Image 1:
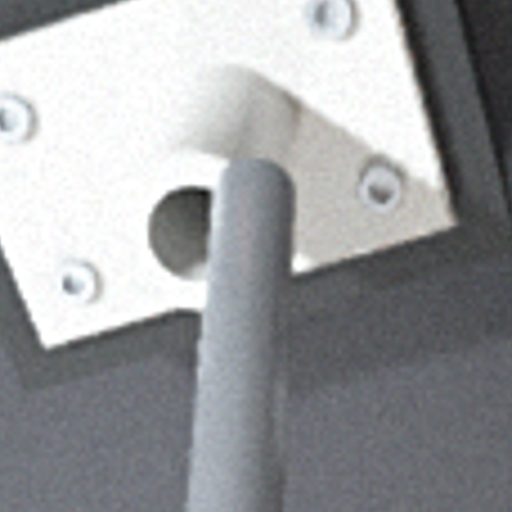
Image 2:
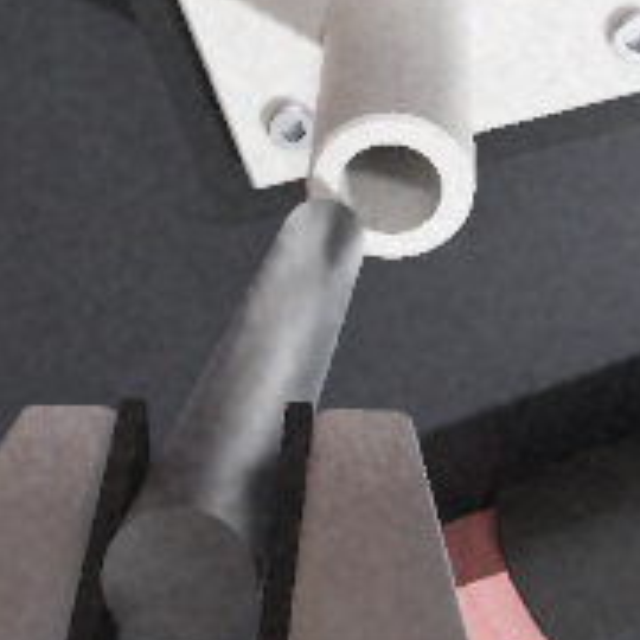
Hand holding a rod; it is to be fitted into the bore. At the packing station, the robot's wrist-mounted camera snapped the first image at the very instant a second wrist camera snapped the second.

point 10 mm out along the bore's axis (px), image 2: (385, 265)

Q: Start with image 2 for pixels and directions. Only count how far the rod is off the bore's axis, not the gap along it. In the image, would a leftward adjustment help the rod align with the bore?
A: No

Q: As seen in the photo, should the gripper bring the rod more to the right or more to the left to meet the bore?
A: It should bring it more to the right.
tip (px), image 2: (323, 240)
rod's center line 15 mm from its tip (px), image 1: (246, 334)
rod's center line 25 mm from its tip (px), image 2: (290, 318)
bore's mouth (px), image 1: (195, 234)
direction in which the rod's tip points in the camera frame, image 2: [0.04, -0.23, 0.97]

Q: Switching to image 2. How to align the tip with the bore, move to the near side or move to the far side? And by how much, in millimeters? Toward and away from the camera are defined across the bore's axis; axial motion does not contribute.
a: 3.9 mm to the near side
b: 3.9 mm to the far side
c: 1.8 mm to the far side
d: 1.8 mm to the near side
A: a
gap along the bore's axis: 1.3 mm
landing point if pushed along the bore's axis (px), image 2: (324, 231)

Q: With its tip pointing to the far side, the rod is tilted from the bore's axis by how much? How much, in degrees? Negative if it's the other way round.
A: 21

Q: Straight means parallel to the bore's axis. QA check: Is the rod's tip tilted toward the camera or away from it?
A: The tip is tilted 21° away from the camera.
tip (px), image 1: (254, 192)

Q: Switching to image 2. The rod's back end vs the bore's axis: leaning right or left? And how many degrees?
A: 3 degrees left

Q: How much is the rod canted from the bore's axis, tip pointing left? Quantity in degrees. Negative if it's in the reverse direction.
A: -3
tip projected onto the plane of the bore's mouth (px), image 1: (256, 187)
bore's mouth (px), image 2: (390, 189)

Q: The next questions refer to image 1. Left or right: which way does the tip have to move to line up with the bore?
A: left

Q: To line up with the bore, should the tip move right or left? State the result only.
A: left
